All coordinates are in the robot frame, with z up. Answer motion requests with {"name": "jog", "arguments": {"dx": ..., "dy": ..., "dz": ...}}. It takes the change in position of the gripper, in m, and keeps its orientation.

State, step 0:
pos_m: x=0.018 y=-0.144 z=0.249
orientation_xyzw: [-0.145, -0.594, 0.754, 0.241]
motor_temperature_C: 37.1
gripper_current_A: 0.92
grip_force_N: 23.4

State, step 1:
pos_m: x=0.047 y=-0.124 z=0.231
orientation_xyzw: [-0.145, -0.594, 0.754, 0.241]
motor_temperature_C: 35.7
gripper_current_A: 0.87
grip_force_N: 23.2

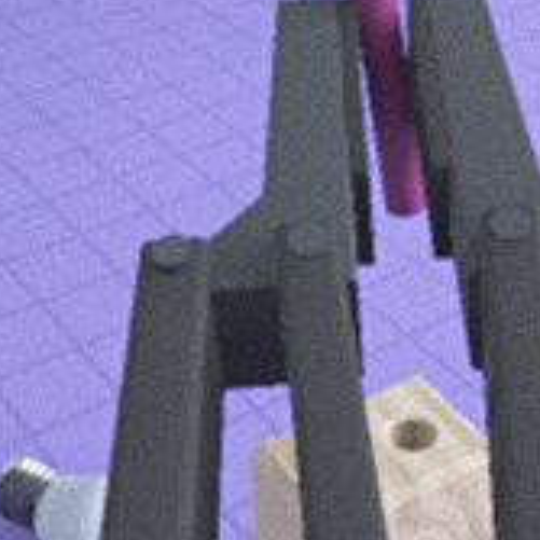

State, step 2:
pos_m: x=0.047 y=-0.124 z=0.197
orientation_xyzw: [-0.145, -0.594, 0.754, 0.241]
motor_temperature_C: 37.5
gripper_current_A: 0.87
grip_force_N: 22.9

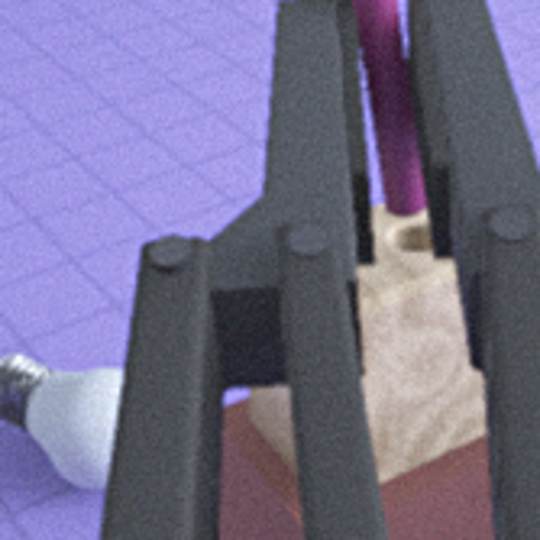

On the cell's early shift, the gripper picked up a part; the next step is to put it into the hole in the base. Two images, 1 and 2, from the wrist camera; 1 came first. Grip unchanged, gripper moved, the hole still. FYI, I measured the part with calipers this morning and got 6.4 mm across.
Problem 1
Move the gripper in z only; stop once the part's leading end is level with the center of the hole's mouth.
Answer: {"name": "jog", "arguments": {"dx": 0.000, "dy": 0.000, "dz": -0.005}}

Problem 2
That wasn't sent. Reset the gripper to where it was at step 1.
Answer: {"name": "jog", "arguments": {"dx": 0.000, "dy": 0.000, "dz": 0.034}}
